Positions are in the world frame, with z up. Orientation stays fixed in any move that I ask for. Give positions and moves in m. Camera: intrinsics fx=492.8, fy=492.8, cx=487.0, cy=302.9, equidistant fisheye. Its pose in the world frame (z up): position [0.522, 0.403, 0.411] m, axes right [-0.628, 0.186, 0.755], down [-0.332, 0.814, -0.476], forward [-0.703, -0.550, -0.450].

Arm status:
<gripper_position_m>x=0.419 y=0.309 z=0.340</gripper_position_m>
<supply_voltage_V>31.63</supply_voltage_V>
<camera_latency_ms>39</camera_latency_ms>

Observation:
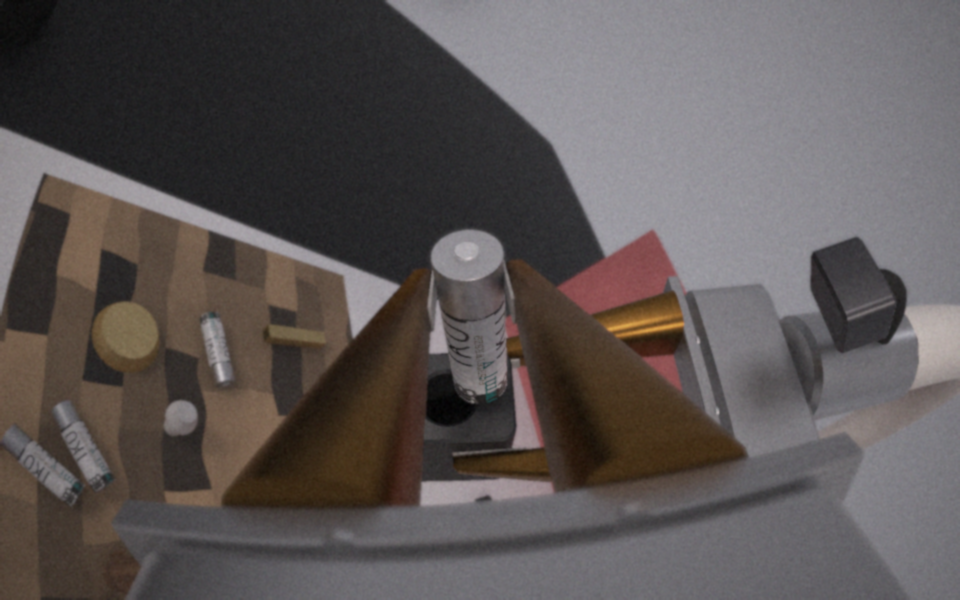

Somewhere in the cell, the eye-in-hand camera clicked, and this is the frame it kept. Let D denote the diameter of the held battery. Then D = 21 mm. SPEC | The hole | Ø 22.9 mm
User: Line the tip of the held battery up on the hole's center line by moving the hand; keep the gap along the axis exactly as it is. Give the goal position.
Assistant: x=0.428 y=0.312 z=0.330
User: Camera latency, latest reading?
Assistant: 39 ms
